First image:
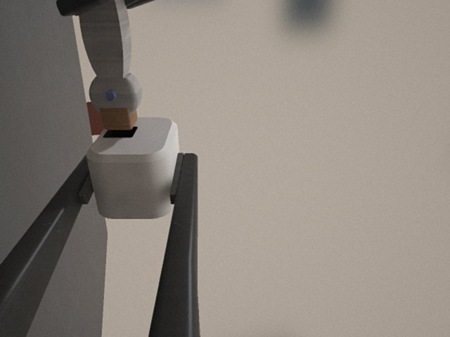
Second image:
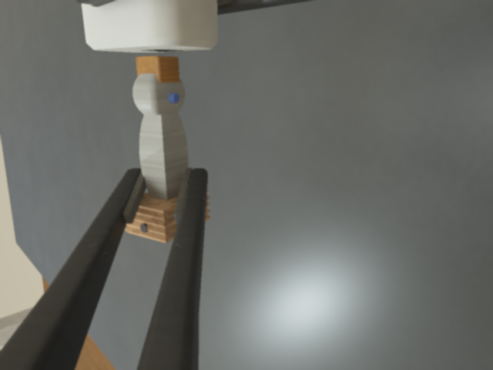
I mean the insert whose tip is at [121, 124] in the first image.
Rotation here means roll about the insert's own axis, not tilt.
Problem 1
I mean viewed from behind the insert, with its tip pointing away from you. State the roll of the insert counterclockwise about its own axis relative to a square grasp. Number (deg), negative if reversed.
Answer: 29
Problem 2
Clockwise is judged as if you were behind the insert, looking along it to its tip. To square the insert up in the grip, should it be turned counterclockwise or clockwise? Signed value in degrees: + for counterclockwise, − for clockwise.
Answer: -29
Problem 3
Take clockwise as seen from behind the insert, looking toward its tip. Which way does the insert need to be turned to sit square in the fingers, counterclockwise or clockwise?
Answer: Clockwise
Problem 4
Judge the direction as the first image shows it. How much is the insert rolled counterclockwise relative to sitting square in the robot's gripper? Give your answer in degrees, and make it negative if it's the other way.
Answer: 29
